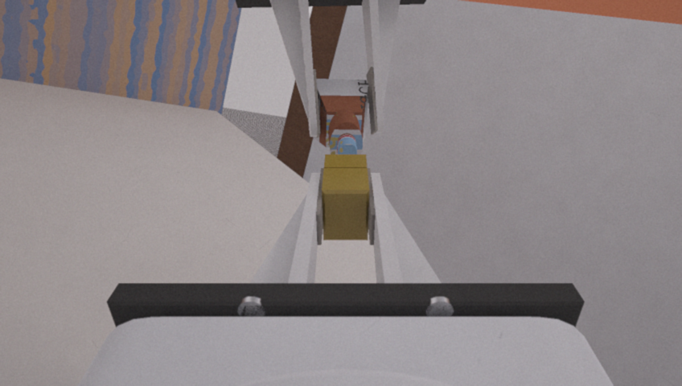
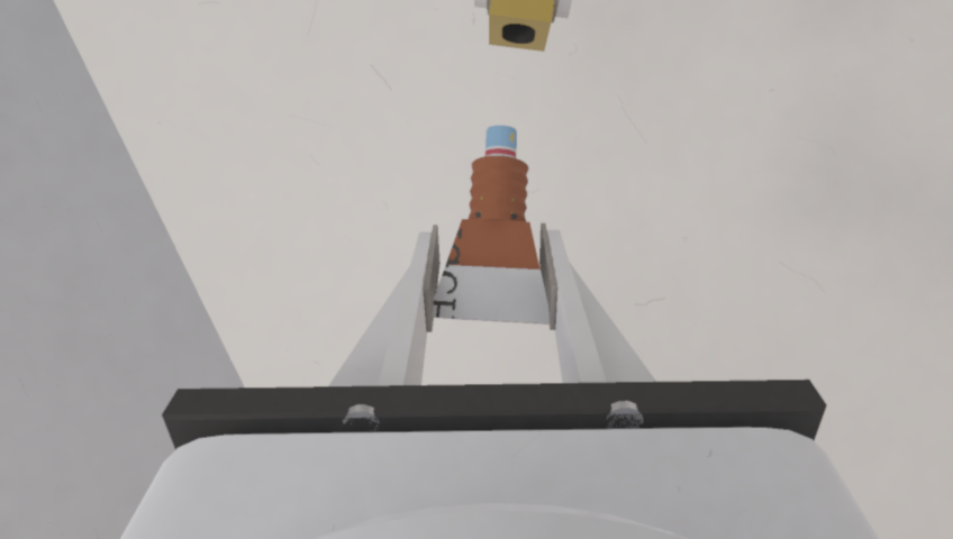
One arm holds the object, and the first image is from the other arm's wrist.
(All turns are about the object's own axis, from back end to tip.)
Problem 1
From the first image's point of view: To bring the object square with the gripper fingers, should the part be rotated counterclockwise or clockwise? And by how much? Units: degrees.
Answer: 2 degrees counterclockwise
